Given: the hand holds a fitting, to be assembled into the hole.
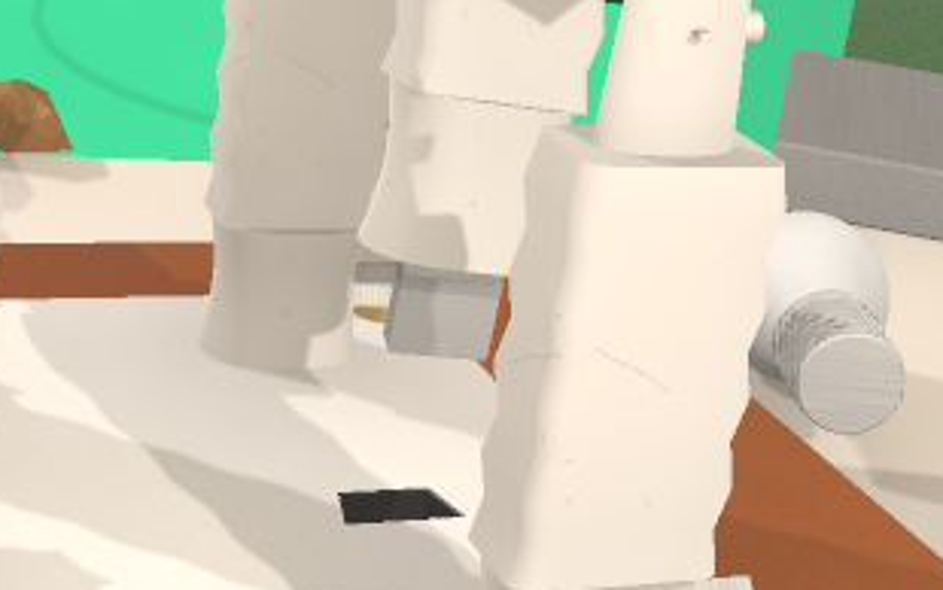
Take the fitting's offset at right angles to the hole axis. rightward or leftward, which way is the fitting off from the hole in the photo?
rightward
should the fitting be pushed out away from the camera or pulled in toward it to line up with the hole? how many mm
pulled in toward the camera, 3 mm
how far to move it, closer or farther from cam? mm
closer, 3 mm
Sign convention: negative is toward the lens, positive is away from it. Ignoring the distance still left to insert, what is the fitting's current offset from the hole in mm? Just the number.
3
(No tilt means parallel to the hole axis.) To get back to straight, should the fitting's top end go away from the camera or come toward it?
Toward
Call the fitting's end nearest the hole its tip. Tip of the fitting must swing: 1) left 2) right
2
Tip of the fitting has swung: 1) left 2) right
1
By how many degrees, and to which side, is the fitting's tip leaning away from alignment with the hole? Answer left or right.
4 degrees, left
